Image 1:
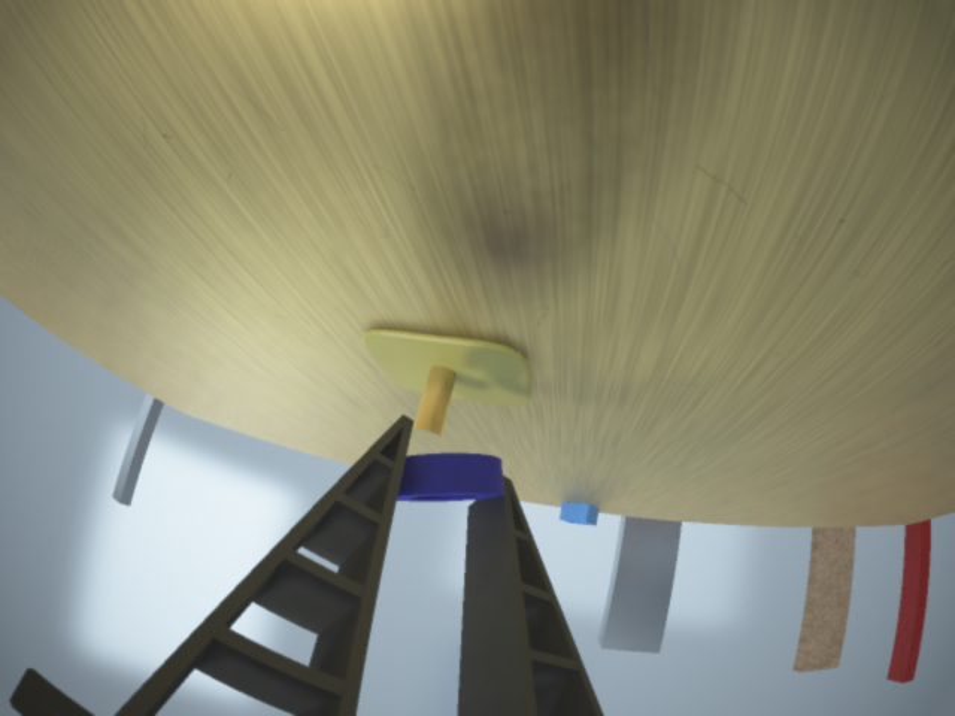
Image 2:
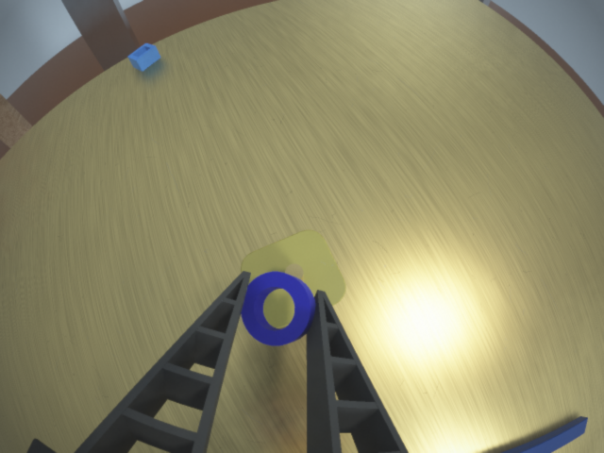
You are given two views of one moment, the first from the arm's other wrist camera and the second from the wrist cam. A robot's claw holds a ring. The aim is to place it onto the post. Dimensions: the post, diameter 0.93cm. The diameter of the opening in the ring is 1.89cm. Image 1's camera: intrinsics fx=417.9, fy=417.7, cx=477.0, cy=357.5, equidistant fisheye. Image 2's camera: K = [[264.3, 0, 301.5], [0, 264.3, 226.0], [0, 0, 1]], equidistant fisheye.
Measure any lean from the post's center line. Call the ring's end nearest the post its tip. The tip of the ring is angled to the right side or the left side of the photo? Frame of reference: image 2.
It is angled to the right side.
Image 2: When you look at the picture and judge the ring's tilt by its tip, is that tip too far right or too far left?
The tip is too far right.
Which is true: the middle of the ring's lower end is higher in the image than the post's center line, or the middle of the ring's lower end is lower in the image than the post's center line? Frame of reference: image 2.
Lower
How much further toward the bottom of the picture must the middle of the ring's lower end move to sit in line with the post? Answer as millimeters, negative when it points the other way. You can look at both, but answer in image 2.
-18.9
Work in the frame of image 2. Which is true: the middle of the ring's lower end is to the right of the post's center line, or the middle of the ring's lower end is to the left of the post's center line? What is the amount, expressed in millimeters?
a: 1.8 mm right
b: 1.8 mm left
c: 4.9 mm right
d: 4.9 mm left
d
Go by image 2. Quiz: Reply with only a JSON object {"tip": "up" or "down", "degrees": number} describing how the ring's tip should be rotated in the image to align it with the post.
{"tip": "down", "degrees": 2.1}
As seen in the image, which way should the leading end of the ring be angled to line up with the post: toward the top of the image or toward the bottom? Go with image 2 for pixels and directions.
bottom
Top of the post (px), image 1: [426, 434]
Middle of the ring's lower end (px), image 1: [443, 462]
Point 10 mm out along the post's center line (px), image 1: [419, 463]
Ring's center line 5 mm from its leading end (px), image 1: [444, 480]
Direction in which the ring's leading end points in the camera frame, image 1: [-0.05, -0.92, 0.39]
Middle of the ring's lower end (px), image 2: [281, 308]
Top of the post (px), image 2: [294, 272]
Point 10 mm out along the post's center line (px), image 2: [293, 268]
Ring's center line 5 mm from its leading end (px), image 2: [277, 308]
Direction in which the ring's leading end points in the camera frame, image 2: [0.29, 0.30, 0.91]
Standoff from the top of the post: 10.8 mm
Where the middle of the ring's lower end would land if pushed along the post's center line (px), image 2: [284, 309]
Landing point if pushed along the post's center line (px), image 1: [452, 426]
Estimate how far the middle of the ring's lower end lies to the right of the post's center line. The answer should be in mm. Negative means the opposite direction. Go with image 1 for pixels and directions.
7.0
